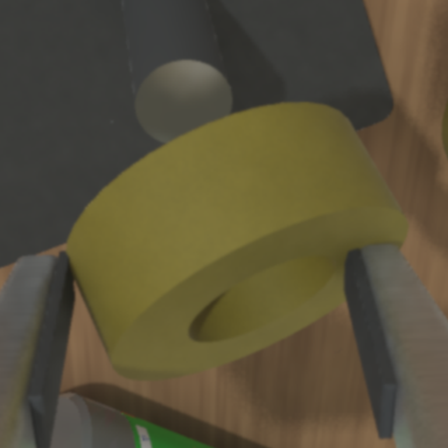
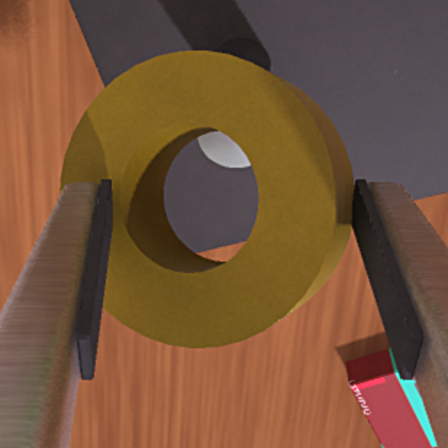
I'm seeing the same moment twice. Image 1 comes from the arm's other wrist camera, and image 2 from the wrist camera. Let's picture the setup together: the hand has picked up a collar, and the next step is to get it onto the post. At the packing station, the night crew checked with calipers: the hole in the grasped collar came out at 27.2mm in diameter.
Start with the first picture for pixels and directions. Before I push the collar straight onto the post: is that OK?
No. Tilt the collar's back end 14° to the left and 29° toward the viewer, pivoting on its leading end. Then push it straight on.
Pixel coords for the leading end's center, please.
(212, 201)
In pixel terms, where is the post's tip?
(184, 104)
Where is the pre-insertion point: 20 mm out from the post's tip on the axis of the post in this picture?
(195, 160)
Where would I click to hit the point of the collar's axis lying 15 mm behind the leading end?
(249, 274)
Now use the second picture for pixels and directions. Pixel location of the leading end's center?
(223, 195)
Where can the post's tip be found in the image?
(235, 133)
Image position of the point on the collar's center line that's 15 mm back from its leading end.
(196, 197)
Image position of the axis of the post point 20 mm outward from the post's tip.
(232, 169)
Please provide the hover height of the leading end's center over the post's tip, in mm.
32.8
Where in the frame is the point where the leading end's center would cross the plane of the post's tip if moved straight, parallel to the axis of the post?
(229, 132)
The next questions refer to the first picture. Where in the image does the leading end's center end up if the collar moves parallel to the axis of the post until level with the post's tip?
(191, 104)
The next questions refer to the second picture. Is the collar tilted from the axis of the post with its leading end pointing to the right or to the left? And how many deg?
19° right
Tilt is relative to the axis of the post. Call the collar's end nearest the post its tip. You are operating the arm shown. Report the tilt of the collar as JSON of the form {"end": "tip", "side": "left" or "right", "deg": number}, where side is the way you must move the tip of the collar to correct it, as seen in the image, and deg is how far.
{"end": "tip", "side": "left", "deg": 19}
